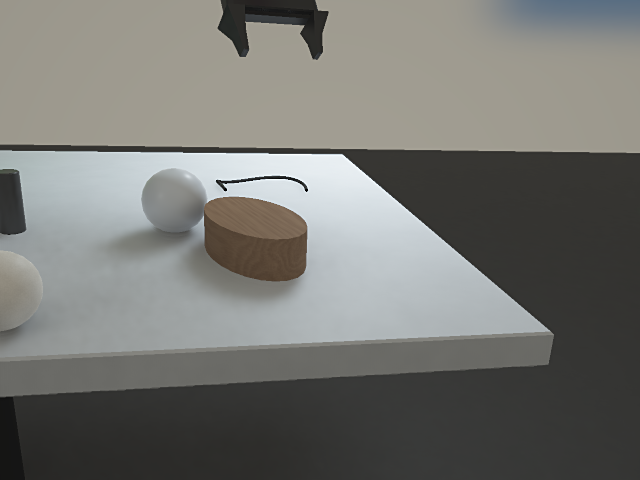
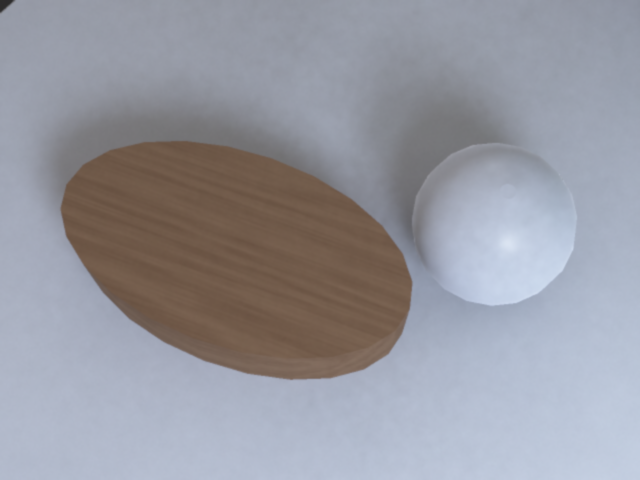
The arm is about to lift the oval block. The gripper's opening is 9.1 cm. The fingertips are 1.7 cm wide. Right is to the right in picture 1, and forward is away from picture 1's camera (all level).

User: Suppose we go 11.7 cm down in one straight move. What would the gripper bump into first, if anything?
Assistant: Nothing
